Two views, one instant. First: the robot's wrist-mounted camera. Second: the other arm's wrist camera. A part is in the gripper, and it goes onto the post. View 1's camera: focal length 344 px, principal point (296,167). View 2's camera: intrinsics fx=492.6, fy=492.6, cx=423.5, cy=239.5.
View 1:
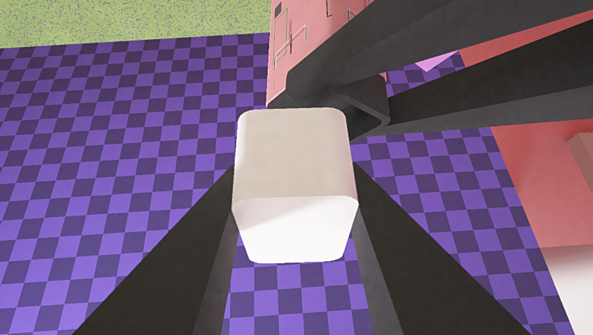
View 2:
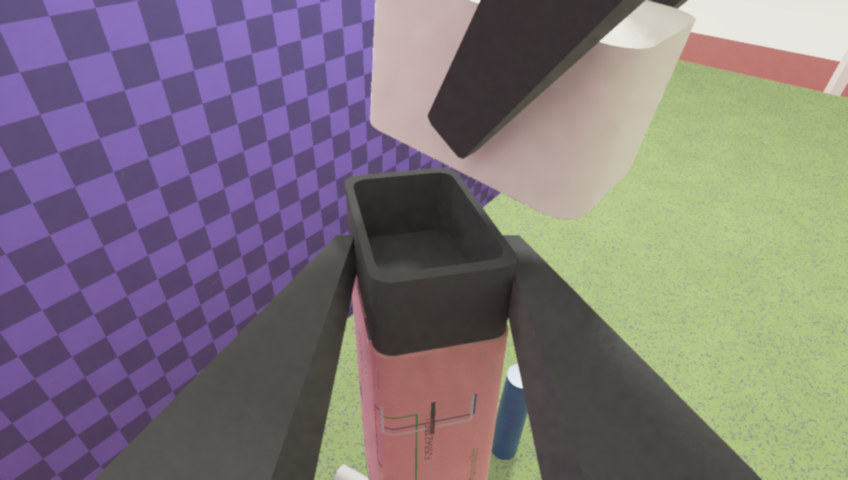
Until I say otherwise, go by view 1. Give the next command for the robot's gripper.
Tilt the part's rear end 3 degrees to the left and 9 degrees away from the viewer, pivoting on its leading end. Roll it 38 degrees clockwise, as seen from its rear end. Move the part 13.2 mm to the right and 13.1 mm away from the viewer. Then push it straight on.
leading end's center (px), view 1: (292,157)
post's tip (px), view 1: (323,132)
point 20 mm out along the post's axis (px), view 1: (324,173)
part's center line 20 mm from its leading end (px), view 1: (294,202)
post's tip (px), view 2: (420,214)
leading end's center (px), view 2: (498,141)
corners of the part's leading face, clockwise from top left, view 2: (358,120), (449,83), (638,162), (571,229)
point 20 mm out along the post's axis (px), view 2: (421,138)
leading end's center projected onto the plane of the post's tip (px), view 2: (491,209)
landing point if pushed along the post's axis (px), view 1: (293,117)
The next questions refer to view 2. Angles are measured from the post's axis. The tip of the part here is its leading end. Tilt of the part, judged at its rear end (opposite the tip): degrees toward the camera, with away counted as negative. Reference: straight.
7°
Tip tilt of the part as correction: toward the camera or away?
As correction, the tip should be tilted 7° toward the camera.
